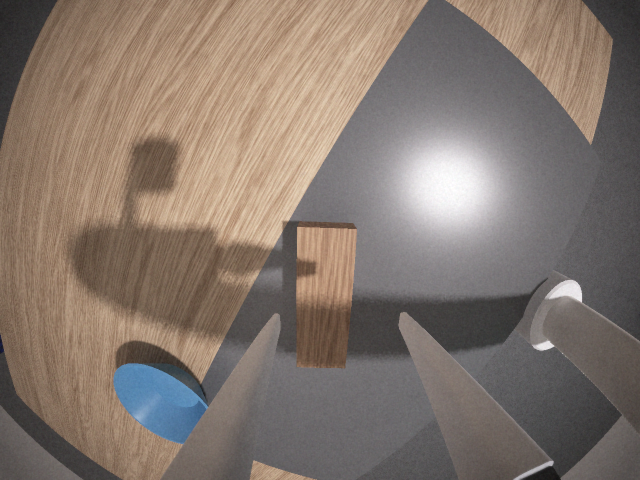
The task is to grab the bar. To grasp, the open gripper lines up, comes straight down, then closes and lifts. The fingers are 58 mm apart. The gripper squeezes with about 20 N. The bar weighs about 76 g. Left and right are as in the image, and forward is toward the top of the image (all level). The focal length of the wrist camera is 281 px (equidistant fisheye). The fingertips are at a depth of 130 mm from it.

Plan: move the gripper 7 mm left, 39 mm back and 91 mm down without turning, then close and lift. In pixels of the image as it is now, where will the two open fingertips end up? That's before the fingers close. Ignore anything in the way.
(288, 306) and (358, 306)

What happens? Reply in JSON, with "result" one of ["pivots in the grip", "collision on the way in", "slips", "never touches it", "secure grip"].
{"result": "secure grip"}

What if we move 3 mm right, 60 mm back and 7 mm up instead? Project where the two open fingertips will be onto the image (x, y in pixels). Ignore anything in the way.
(291, 414) and (392, 411)

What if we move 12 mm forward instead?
(278, 298) and (402, 297)

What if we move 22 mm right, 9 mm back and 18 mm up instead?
(325, 358) and (449, 350)

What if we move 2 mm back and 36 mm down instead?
(288, 294) and (383, 293)

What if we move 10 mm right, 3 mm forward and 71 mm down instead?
(307, 267) and (388, 267)

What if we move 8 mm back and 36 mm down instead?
(289, 303) and (383, 302)

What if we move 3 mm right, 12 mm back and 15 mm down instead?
(291, 325) and (395, 324)

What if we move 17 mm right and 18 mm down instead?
(316, 304) and (420, 302)
